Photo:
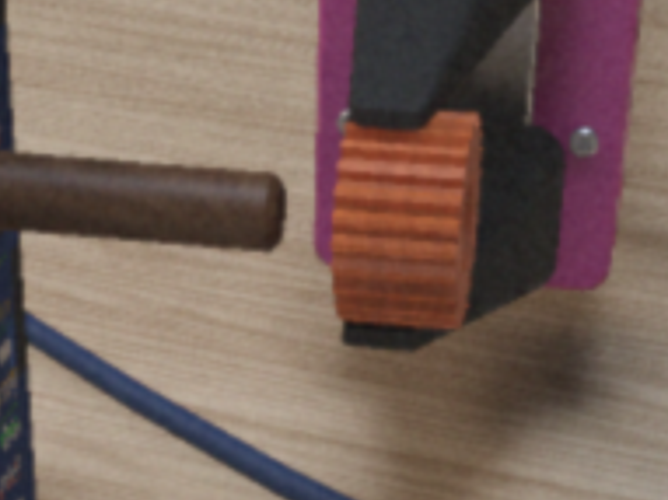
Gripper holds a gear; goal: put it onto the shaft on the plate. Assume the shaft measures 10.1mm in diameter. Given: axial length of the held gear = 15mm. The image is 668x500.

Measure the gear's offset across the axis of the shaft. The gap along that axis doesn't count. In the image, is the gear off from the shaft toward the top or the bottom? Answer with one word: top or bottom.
top
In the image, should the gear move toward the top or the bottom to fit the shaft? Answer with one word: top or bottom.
bottom
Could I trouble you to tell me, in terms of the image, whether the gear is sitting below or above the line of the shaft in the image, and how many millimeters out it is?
Above, 0.7 mm
